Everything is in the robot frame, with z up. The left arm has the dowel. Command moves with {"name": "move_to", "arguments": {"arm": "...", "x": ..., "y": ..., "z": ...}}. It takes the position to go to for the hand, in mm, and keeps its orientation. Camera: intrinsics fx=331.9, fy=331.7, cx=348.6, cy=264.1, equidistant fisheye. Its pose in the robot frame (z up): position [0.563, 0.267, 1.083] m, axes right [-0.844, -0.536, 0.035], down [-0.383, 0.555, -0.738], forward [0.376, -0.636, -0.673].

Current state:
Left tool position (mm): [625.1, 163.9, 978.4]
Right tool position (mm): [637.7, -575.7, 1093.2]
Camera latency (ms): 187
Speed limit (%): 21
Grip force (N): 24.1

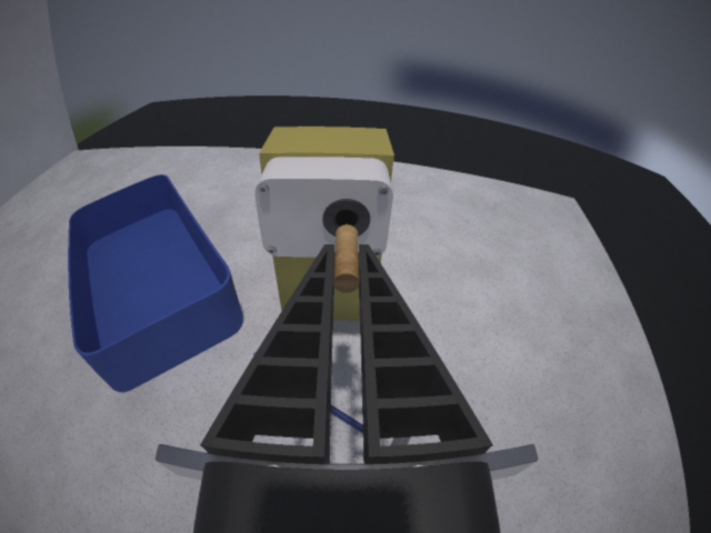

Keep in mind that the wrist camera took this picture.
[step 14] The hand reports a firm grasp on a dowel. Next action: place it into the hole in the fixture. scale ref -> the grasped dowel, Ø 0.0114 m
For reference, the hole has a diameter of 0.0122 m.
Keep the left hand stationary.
{"name": "move_to", "arguments": {"arm": "left", "x": 625.1, "y": 163.9, "z": 978.4}}

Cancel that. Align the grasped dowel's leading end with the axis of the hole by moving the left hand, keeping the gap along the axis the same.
{"name": "move_to", "arguments": {"arm": "left", "x": 625.3, "y": 164.0, "z": 979.1}}
